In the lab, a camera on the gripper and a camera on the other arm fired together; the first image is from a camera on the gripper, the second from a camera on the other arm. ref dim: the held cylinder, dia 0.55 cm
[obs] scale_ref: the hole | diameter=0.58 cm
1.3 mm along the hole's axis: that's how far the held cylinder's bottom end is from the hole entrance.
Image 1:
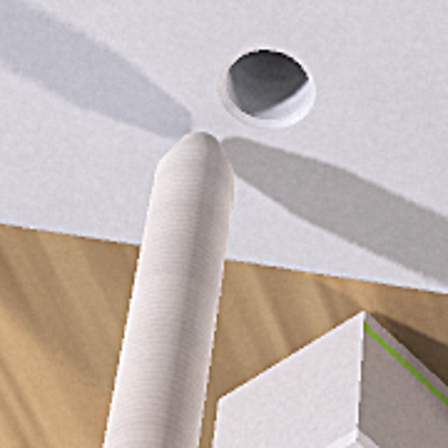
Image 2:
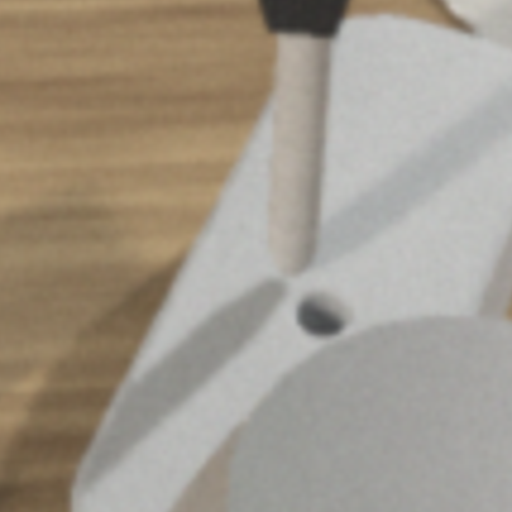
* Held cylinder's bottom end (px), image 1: (200, 149)
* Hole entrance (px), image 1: (267, 89)
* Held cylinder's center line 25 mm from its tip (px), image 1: (159, 396)
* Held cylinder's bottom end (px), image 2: (291, 265)
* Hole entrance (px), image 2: (322, 313)
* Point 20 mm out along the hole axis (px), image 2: (333, 187)
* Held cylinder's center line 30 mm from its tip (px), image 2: (303, 68)
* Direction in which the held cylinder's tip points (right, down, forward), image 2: [-0.04, 0.69, 0.72]
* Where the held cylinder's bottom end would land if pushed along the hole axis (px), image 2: (291, 273)
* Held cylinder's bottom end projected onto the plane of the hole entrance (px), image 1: (202, 138)
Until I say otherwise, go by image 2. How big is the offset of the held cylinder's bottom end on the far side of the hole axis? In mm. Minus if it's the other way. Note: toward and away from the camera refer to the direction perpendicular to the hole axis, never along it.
5.1
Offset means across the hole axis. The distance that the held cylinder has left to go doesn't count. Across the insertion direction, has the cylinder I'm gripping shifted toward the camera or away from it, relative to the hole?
It has shifted away from the camera.
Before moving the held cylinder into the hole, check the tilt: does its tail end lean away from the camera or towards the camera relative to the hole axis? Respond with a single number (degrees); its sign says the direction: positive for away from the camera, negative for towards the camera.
0
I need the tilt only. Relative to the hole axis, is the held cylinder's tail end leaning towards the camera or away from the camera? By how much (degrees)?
0°
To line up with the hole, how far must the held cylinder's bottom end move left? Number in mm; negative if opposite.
-3.7
